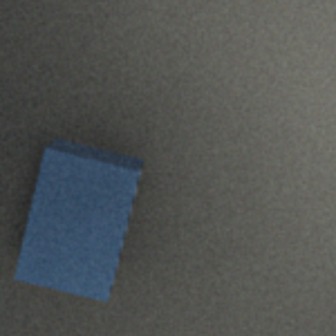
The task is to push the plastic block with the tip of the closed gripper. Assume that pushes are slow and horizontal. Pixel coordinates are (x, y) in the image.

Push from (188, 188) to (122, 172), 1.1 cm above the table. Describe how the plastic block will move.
It slides, and turns counterclockwise by about 30° (seen from above).
